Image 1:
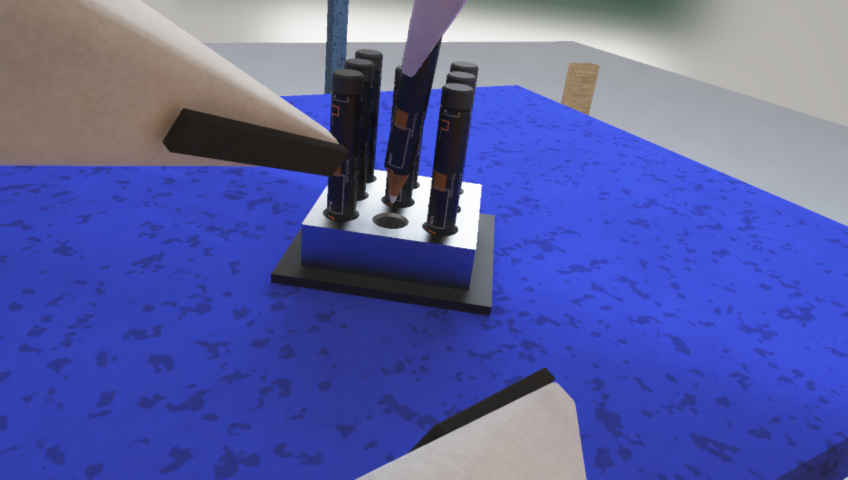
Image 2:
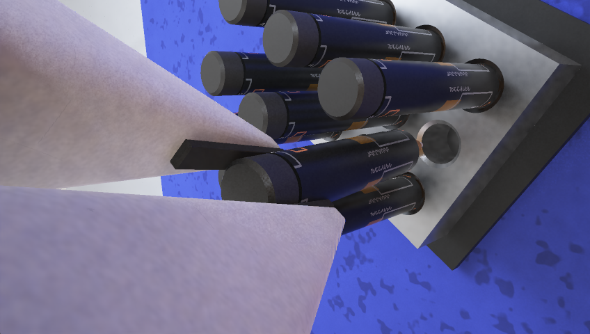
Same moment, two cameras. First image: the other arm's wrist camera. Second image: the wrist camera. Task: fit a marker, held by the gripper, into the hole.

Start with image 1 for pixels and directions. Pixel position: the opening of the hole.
(390, 220)

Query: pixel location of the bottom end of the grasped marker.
(392, 202)

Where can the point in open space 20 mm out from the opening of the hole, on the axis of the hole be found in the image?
(393, 184)

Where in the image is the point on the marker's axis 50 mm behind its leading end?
(409, 113)

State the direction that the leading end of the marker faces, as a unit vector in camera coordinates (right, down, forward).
[-0.19, 0.79, 0.59]

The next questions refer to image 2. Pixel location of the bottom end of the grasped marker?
(421, 144)

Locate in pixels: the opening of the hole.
(437, 144)

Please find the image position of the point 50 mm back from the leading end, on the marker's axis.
(353, 164)

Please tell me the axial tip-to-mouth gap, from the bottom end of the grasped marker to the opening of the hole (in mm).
9.3 mm

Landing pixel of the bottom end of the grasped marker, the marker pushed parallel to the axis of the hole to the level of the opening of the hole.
(434, 142)

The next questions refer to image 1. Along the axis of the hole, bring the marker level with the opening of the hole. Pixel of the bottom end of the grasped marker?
(390, 219)

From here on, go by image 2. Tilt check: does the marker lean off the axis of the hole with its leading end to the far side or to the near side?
far side

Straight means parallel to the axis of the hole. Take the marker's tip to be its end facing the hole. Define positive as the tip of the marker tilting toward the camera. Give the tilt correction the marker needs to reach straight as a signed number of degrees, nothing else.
10.4

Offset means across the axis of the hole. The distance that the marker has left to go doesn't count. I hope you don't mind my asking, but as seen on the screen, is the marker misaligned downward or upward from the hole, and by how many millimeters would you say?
Upward, 1.0 mm

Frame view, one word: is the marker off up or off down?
up

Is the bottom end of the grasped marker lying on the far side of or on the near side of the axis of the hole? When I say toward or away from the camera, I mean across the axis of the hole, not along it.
far side

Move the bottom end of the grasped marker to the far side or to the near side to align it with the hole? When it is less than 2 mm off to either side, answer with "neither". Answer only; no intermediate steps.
neither
